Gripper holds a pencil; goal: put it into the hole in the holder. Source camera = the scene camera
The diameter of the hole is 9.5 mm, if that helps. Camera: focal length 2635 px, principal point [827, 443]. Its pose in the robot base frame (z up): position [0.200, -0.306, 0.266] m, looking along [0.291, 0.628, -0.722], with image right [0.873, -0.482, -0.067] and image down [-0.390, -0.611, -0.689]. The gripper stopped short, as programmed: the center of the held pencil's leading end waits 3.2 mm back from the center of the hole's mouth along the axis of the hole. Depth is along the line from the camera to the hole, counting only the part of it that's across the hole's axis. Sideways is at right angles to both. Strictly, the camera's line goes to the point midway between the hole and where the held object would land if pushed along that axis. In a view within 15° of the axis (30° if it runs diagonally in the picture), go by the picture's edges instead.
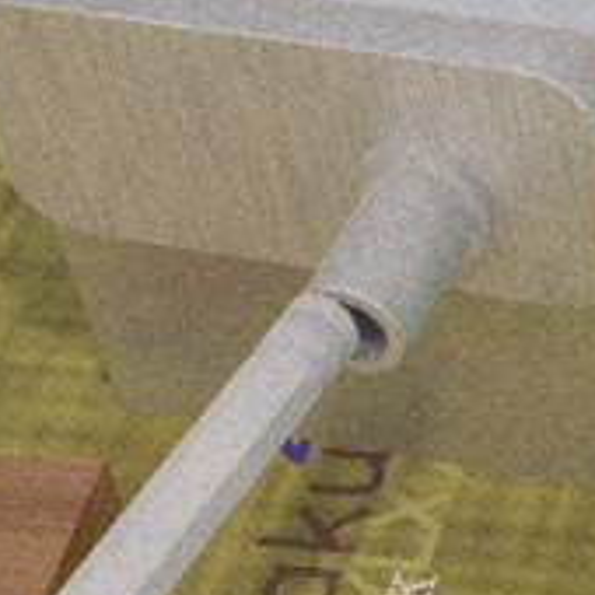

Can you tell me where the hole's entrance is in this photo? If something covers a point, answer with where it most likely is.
[350, 332]

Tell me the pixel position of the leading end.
[329, 319]

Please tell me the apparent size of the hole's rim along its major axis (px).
83

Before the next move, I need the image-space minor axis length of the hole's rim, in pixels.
50

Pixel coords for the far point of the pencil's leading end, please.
[319, 335]

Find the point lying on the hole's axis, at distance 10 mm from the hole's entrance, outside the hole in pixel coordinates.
[315, 392]

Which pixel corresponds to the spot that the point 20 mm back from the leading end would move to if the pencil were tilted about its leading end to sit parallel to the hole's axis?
[255, 443]

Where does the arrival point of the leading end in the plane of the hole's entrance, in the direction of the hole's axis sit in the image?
[340, 300]

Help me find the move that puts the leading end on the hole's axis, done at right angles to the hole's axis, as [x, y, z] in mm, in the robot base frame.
[0.1, -0.1, -5.0]

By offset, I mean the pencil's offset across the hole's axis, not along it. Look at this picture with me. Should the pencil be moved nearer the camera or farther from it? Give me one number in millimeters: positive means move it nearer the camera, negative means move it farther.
-4.2 mm

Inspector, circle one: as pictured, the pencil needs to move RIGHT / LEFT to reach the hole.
Right

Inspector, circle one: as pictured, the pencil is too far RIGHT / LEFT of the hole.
Left

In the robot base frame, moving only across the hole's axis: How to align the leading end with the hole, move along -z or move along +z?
-z

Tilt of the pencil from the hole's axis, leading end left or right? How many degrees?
6° right

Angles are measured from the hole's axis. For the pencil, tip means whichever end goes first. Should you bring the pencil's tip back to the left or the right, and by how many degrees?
The left, 6°

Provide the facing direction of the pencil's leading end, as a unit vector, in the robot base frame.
[0.77, 0.64, -0.05]
